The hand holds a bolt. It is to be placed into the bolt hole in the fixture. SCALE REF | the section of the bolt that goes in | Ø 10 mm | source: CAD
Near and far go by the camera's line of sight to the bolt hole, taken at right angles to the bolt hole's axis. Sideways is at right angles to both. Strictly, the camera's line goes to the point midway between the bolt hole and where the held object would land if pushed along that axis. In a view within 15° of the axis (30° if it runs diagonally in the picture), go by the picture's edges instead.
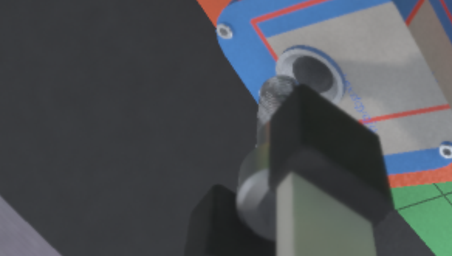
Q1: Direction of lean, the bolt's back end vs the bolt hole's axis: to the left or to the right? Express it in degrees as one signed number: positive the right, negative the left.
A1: 15
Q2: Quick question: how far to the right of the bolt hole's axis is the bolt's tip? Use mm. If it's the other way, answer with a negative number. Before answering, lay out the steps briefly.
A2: Tip at (281, 94), bolt hole at (308, 79)
Gap along the axis ≈ 8.3 mm
Pushed straight in, it lands at (297, 72)
Its miss has a component of 13.4 px to the left
Scale that way ≈ 4.4 px/mm
Offset = 13.4 / 4.4 = 3.0 mm
Final answer: -3.0
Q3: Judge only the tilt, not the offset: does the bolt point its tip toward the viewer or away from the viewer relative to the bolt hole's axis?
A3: Away
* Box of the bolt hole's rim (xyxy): [288, 61, 329, 98]
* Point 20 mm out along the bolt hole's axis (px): (268, 135)
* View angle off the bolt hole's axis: 47°
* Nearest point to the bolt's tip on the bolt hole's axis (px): (292, 102)
